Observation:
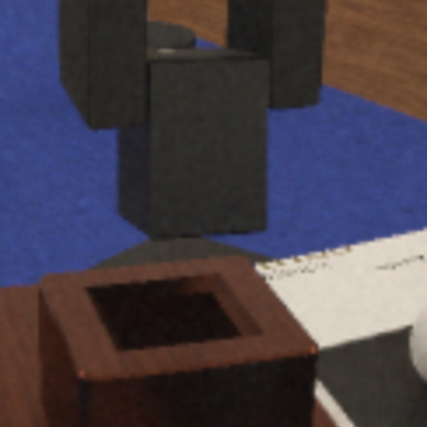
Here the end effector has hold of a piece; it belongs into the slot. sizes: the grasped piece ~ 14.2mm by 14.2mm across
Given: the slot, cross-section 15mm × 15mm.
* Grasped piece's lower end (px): (189, 225)
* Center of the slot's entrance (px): (171, 310)
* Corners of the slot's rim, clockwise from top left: (99, 291), (211, 279), (248, 330), (127, 344)
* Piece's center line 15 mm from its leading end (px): (190, 101)
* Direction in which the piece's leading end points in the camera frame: [0.00, 1.00, 0.07]
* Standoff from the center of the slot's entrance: 0.012 m
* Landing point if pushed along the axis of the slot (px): (187, 314)
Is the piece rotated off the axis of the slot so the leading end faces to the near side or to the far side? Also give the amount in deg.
10 deg to the near side
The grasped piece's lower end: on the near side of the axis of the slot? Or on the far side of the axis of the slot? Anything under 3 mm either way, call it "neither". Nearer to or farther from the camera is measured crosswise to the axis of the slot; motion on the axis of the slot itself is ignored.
neither
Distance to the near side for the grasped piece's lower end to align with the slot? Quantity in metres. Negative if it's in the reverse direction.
-0.001
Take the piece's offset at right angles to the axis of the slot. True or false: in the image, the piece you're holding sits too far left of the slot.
False
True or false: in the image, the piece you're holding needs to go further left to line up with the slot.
True
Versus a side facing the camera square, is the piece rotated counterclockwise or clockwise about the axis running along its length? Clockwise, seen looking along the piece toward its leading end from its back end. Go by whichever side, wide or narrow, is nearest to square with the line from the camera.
Counterclockwise
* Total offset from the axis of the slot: 0.002 m
